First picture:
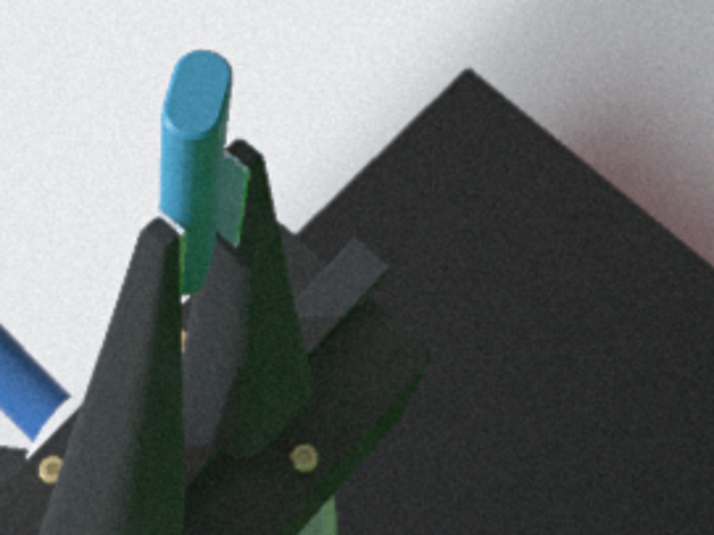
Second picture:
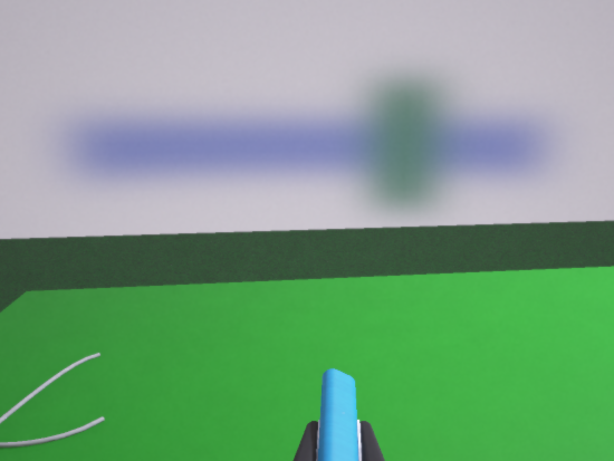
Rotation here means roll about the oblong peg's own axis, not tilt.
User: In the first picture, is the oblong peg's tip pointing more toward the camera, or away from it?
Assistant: toward
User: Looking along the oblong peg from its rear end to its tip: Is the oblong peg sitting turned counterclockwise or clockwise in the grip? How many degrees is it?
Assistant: clockwise, 28°
